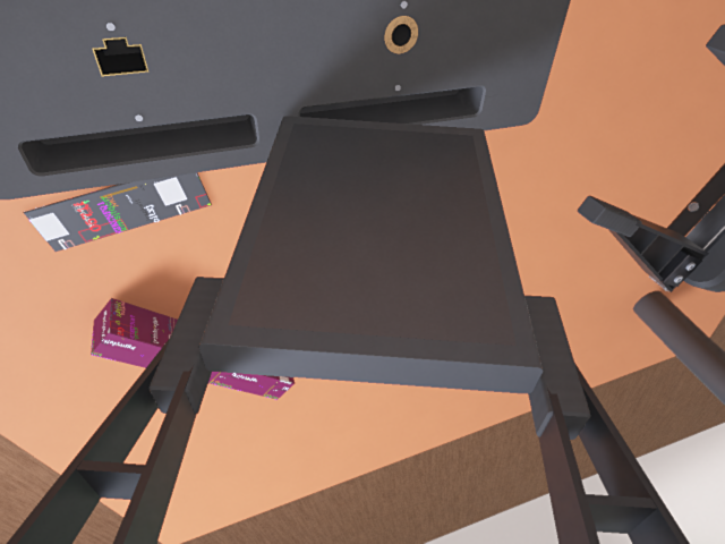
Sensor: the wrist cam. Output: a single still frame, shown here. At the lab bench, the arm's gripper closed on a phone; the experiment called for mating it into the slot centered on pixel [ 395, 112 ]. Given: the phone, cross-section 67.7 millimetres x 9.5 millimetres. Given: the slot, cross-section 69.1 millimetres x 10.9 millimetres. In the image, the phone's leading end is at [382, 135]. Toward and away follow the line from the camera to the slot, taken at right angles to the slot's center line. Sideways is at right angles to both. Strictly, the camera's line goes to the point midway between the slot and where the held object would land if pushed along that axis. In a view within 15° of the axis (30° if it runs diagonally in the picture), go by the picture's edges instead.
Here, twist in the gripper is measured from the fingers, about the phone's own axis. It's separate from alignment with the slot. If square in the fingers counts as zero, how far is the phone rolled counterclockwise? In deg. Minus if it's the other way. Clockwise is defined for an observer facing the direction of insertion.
-1.1
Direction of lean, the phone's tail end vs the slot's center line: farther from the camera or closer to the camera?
closer
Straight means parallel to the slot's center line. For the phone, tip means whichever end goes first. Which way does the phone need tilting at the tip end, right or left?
Left
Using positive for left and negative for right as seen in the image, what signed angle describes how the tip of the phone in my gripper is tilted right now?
-17.0°
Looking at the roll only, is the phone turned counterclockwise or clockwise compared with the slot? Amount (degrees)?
clockwise, 1.1 deg
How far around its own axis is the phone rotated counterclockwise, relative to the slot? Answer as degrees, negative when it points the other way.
-1.1
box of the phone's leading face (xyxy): [281, 115, 485, 154]
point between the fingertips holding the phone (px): [373, 299]
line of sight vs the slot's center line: 33.8 deg
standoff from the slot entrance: 12 mm
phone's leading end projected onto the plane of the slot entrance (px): [371, 118]
